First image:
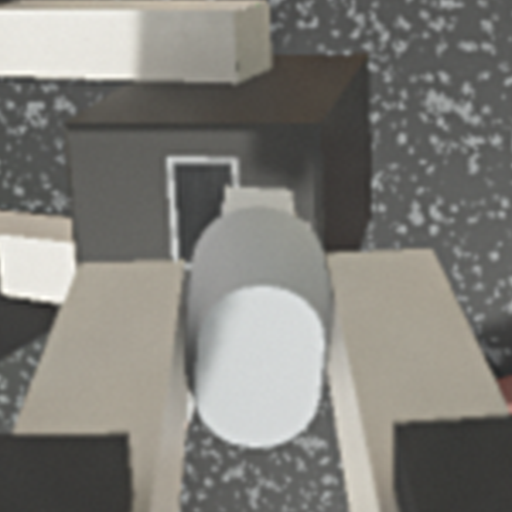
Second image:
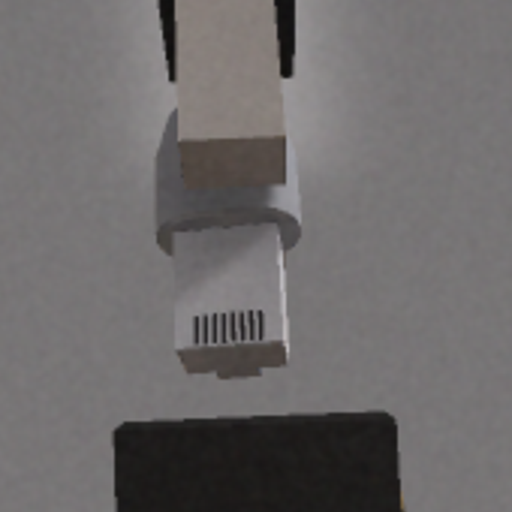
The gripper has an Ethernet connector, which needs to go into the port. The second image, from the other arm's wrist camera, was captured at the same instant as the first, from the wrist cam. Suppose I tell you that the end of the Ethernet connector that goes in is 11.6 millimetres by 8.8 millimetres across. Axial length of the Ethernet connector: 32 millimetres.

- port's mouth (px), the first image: (204, 214)
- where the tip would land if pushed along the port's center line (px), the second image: (237, 449)
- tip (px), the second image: (233, 359)
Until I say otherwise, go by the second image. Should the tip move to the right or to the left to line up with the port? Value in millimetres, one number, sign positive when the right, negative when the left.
-0.1
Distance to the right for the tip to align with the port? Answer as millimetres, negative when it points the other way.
-0.1
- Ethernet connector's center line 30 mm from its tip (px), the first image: (258, 358)
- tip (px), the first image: (254, 242)
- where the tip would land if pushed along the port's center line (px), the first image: (272, 215)
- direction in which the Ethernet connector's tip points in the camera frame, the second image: [0.01, 0.96, -0.27]
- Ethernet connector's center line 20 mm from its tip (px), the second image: (227, 203)
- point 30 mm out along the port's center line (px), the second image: (222, 160)
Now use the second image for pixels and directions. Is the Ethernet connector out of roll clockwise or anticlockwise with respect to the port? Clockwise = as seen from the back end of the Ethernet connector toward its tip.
clockwise
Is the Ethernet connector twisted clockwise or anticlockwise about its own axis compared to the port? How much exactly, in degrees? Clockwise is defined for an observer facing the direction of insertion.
clockwise, 6.1 degrees
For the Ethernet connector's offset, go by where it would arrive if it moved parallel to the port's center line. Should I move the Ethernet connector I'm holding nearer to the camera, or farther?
I should move it nearer.
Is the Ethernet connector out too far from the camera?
Yes
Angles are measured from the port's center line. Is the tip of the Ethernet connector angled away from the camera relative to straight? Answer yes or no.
no
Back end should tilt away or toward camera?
toward
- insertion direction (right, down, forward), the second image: [0.04, 1.00, -0.06]
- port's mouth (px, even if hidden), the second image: (235, 440)
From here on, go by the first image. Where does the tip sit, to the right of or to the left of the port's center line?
right
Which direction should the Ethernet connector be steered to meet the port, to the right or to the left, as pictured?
It should be steered to the left.
